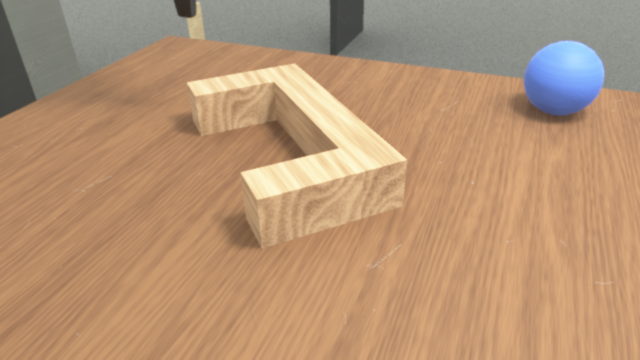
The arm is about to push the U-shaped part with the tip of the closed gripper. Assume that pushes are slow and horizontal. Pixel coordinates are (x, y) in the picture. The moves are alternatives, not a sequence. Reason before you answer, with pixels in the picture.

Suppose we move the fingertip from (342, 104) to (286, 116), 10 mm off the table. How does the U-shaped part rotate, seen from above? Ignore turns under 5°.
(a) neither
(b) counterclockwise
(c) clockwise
Center of mass: (297, 133)
Looking along the push, its line passes 38 mm right of the center of mass.
Pushing on the right turns it counterclockwise.
Answer: b

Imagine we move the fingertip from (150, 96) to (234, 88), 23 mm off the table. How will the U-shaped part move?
Center of mass: (297, 133)
Looking along the push, its line passes 71 mm left of the center of mass.
Pushing on the left turns it clockwise.
Answer: It slides, and turns clockwise by about 15° (seen from above).

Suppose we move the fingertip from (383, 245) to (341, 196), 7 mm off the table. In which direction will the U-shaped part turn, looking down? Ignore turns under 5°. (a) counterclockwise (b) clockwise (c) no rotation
Center of mass: (297, 133)
The line of the push goes through the center of mass.
That leaves almost no lever to turn it.
Answer: c

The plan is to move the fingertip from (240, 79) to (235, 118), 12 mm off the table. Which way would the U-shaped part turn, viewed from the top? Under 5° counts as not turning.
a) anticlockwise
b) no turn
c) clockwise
Center of mass: (297, 133)
Looking along the push, its line passes 45 mm right of the center of mass.
Pushing on the right turns it counterclockwise.
Answer: a

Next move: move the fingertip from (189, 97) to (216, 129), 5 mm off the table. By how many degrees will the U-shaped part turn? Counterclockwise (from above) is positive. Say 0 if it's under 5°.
Center of mass: (297, 133)
Looking along the push, its line passes 40 mm right of the center of mass.
Pushing on the right turns it counterclockwise.
Answer: 9

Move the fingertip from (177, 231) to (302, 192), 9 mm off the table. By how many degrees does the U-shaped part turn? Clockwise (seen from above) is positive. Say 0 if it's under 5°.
Center of mass: (297, 133)
Looking along the push, its line passes 55 mm right of the center of mass.
Pushing on the right turns it counterclockwise.
Answer: -18
